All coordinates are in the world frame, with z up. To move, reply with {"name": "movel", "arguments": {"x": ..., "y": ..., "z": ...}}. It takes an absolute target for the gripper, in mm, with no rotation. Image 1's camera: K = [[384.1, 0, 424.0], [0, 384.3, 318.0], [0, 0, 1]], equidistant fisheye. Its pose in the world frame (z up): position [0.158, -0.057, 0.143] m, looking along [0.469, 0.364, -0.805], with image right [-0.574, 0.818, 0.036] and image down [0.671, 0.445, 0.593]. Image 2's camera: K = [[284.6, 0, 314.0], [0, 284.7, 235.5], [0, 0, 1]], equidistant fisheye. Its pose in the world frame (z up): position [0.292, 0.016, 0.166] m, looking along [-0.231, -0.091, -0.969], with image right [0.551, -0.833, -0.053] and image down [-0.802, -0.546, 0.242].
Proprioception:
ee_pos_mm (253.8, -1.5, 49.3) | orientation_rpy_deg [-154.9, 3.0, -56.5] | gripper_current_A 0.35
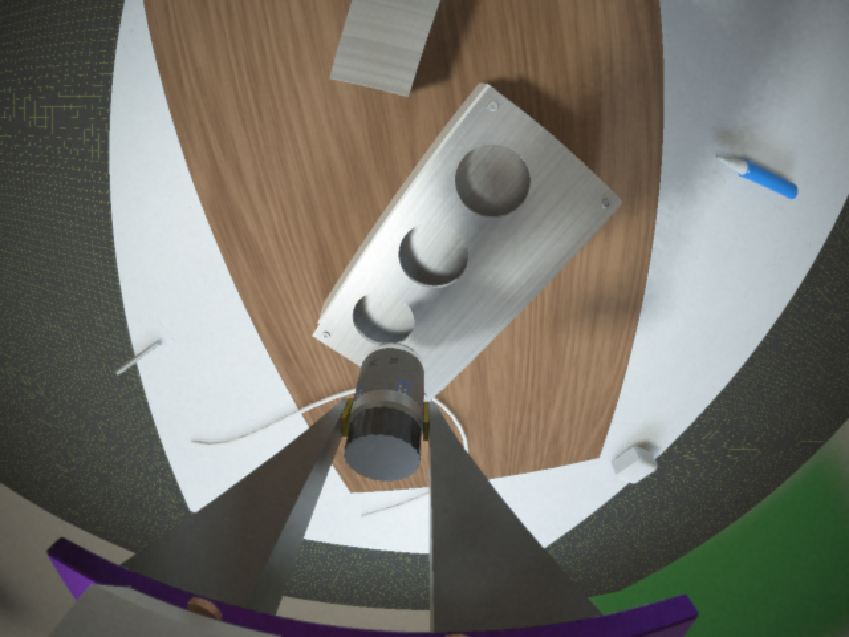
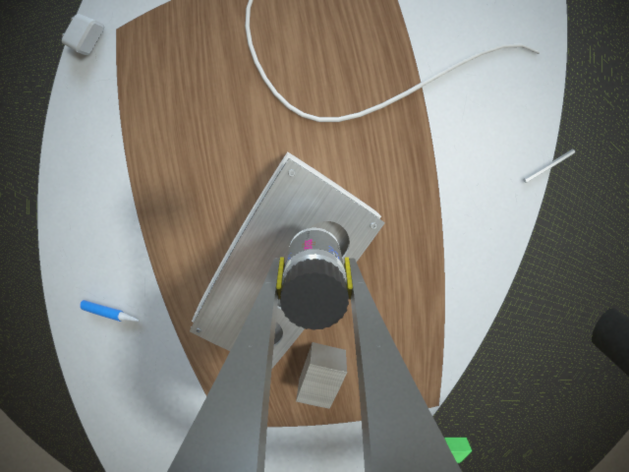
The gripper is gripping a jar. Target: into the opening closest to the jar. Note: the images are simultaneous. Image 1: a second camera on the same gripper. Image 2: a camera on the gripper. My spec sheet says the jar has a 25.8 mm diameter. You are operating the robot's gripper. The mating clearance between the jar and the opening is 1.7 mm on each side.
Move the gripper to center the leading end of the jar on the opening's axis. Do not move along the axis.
{"name": "movel", "arguments": {"x": 253.6, "y": -12.7, "z": 47.2}}
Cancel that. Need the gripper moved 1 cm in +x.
{"name": "movel", "arguments": {"x": 263.8, "y": -1.5, "z": 49.3}}
